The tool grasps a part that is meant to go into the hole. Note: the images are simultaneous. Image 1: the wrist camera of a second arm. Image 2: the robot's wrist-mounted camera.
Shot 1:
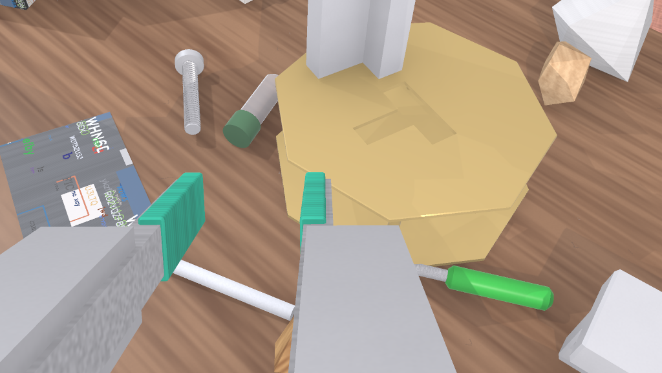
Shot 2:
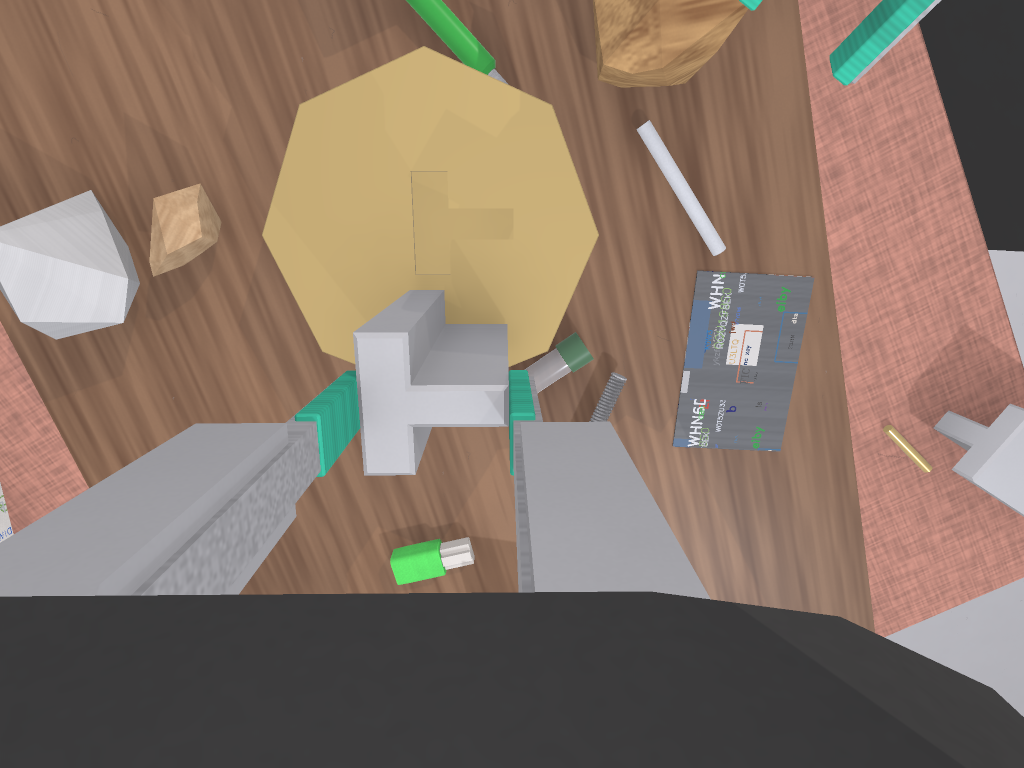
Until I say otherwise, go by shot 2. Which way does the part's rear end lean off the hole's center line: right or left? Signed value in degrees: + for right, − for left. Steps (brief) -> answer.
Leading end at x=460, y=337
50 mm back along its center line: x=448, y=369
If it were straight, that would be at x=448, y=368
The difference has a component of 0.1 px left
At about 3.22 px/mm, that's 0.1 / 3.22 = 0.0 mm
Its rear end leans asin(0.0 / 50) = 0° that way
=> 0

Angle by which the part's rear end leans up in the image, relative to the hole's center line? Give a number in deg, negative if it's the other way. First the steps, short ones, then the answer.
Leading end at x=460, y=337
50 mm back along its center line: x=448, y=369
If it were straight, that would be at x=448, y=368
The difference has a component of 0.8 px down in the image
At about 3.12 px/mm, that's 0.8 / 3.12 = 0.3 mm
Its rear end leans asin(0.3 / 50) = 0° that way
=> 0

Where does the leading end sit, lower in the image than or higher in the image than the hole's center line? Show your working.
Leading end at x=460, y=337, hole at x=463, y=224
Gap along the axis ≈ 0.3 mm
Pushed straight in, it lands at x=460, y=336
Its miss has a component of 112.7 px down in the image
Scale that way ≈ 2.62 px/mm
Offset = 112.7 / 2.62 = 43.0 mm
=> lower
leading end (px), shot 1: x=346, y=61
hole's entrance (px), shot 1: x=395, y=120
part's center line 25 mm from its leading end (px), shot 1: x=350, y=16
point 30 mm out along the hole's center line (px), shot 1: x=407, y=66
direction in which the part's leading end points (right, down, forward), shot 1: [-0.06, 0.62, 0.78]
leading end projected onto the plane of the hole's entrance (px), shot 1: x=346, y=61

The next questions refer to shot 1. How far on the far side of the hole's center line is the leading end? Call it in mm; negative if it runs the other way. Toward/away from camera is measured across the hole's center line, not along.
34.3

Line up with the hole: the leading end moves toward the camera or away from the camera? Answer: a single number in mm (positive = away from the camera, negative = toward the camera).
-34.3

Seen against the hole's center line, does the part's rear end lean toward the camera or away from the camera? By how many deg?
0°

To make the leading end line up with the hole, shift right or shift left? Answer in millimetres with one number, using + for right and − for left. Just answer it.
26.0

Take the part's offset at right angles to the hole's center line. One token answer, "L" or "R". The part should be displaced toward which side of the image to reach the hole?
R
